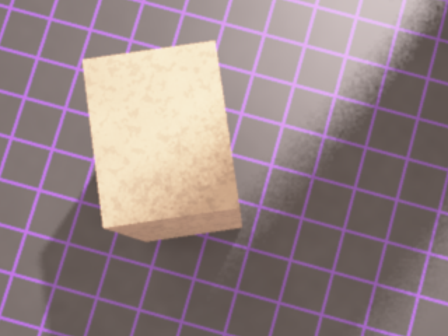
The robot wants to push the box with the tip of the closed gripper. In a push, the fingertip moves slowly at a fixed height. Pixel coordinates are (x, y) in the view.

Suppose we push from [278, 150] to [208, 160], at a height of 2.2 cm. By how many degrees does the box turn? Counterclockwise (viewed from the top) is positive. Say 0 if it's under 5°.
0
